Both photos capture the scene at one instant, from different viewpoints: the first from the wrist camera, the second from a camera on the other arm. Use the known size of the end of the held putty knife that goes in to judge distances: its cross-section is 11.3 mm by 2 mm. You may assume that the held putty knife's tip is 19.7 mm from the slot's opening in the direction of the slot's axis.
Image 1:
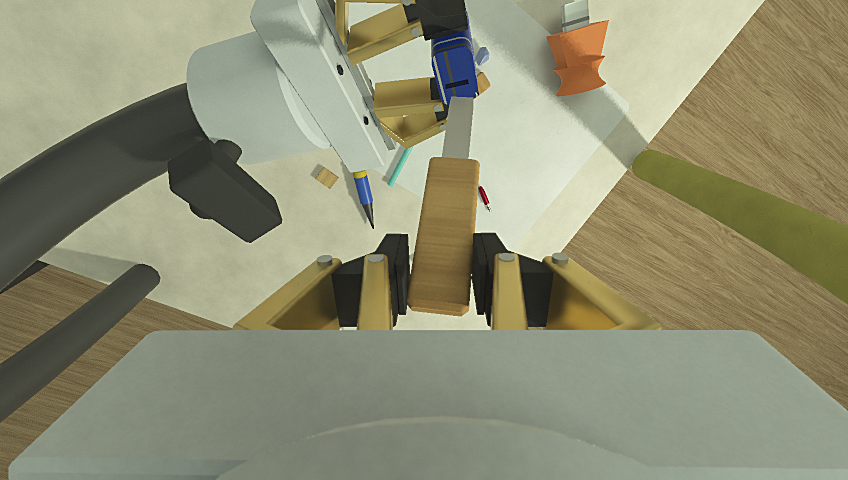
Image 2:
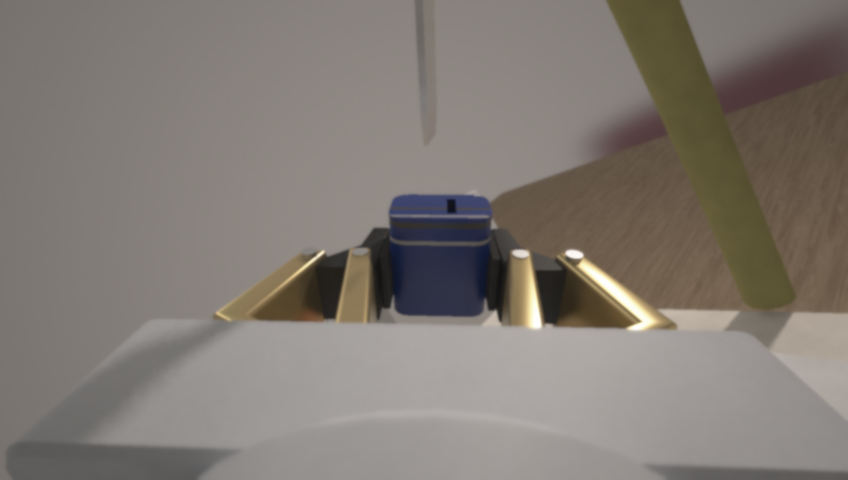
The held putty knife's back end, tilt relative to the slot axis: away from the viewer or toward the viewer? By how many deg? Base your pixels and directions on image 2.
7 deg toward
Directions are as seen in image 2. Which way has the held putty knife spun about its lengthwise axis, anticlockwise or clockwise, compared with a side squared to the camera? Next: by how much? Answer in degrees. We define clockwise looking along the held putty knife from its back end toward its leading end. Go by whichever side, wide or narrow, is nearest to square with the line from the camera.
15 deg clockwise
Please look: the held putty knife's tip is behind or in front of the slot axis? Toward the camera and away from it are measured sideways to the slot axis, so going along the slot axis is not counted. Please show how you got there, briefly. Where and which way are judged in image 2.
Image 2: leading end at (430, 139), slot at (451, 205)
Image 1: leading end at (462, 97), slot at (456, 84)
Let g be the gap along the axis, d the offset away from image 2's camera, and s the offset to the right in image 2
s ≈ -6.7 mm
In image 2 it looks 19.4 mm out along the axis: 0.93 g + 0.38 d + 0.01 s = 19.4
In image 1 it looks 2.2 mm across the axis (right is positive): 0.99 d + 0.12 s = 2.2
Solving: g = 19.7 mm, d = 3.0 mm
Answer: Behind
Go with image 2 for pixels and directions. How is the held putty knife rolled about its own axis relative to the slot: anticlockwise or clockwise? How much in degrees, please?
12 deg clockwise
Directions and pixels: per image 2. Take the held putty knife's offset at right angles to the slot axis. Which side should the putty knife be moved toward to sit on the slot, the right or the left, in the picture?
right
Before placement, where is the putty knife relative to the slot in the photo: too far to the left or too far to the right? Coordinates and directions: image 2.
It's too far to the left.
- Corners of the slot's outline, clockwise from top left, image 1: (444, 84), (468, 79), (468, 83), (445, 89)
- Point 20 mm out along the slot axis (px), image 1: (458, 110)
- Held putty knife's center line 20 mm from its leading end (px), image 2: (427, 65)
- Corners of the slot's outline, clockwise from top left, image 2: (446, 198), (455, 198), (456, 213), (447, 213)
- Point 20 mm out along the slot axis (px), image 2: (453, 140)
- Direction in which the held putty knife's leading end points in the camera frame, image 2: [0.05, 0.82, 0.57]
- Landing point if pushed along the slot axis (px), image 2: (430, 202)
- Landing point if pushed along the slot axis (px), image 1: (460, 71)
